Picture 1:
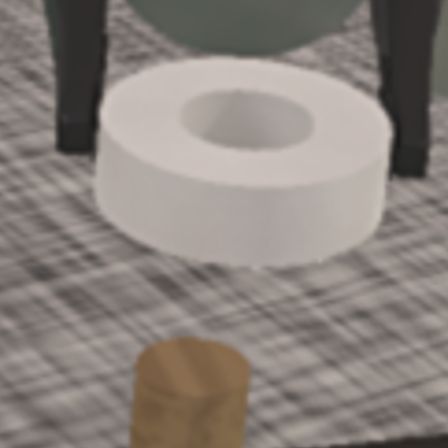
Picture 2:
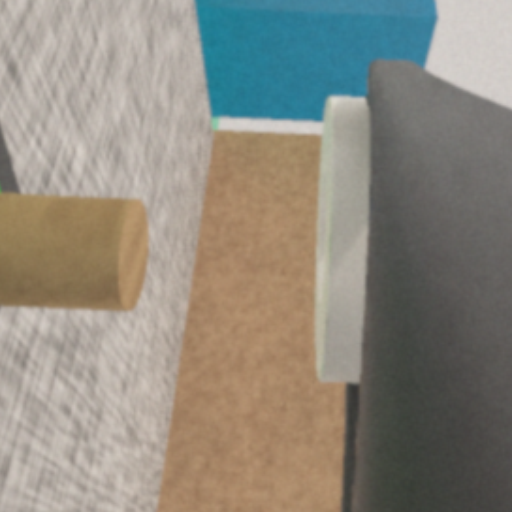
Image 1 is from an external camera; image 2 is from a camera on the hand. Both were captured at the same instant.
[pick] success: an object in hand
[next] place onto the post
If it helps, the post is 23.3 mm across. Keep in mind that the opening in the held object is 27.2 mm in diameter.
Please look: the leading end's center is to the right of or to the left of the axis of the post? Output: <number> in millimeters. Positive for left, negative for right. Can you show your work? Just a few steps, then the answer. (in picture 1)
Leading end at (239, 198), post at (193, 365)
Gap along the axis ≈ 38.8 mm
Pushed straight on, it lands at (222, 368)
Its miss has a component of 29.3 px right
Scale that way ≈ 4.95 px/mm
Offset = 29.3 / 4.95 = 5.9 mm
Answer: -5.9
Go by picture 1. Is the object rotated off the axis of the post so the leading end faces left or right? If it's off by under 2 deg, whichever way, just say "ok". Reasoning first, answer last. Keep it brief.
Leading end at (239, 198)
10 mm back along its center line: (243, 152)
If it were straight, that would be at (243, 152)
The difference has a component of 0.2 px right
At about 5.08 px/mm, that's 0.2 / 5.08 = 0.0 mm
Its rear end leans asin(0.0 / 10) = 0° that way
Answer: ok
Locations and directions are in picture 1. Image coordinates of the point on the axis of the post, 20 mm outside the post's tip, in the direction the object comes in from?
(201, 278)
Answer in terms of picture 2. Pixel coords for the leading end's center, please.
(322, 236)
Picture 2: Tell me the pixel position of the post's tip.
(134, 254)
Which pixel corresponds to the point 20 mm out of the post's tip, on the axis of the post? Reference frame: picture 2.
(230, 258)
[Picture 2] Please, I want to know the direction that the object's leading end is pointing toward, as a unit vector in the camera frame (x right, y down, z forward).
[-1.00, -0.04, -0.02]
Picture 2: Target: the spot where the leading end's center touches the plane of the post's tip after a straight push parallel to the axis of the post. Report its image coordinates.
(134, 227)
